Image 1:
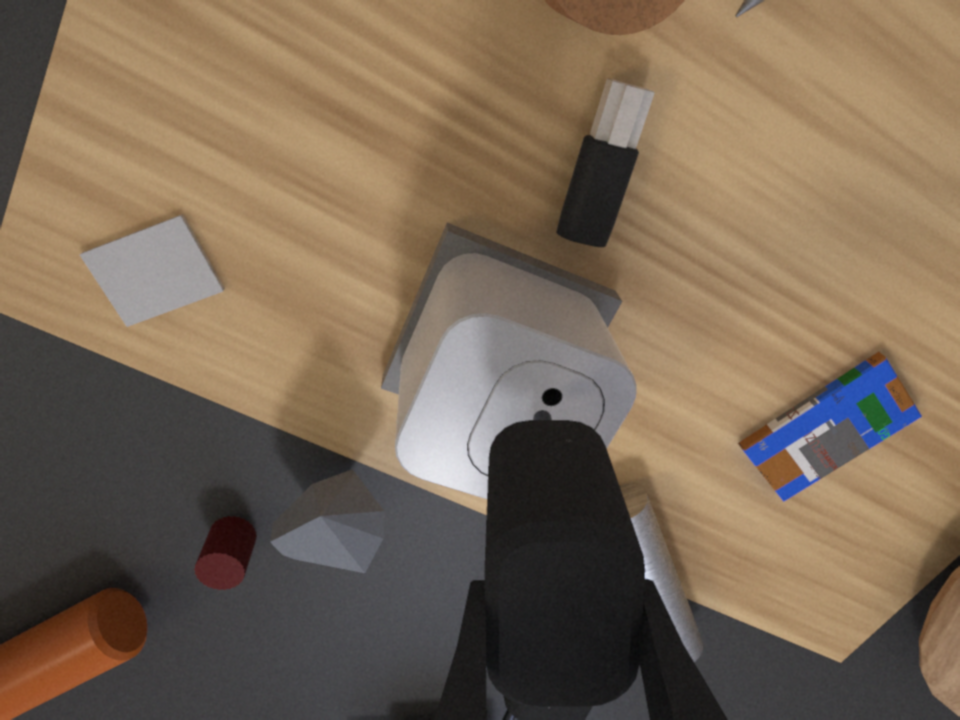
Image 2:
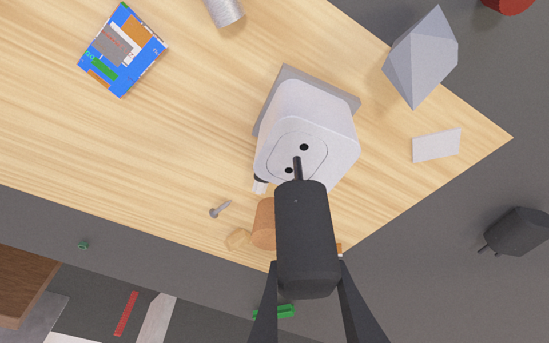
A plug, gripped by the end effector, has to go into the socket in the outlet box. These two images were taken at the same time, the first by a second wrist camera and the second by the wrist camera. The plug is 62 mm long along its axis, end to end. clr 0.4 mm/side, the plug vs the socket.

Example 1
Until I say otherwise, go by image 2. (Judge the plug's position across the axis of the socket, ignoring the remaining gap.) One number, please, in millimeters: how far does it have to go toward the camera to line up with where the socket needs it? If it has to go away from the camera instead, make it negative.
-1.3 mm

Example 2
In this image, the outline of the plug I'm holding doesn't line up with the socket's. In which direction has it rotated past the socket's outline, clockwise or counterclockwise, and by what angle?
Counterclockwise, 24°.

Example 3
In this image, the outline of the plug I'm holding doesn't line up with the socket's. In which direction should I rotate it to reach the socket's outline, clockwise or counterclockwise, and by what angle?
Clockwise, 24°.

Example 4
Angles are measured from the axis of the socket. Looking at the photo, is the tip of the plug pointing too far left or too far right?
It's pointing too far left.

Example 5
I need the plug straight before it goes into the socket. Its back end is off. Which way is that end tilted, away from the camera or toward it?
Away from the camera.

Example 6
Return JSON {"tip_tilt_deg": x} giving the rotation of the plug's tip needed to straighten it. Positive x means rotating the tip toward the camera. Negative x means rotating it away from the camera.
{"tip_tilt_deg": -10}

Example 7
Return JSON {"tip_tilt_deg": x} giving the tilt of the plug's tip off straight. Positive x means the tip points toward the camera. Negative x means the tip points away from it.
{"tip_tilt_deg": 10}
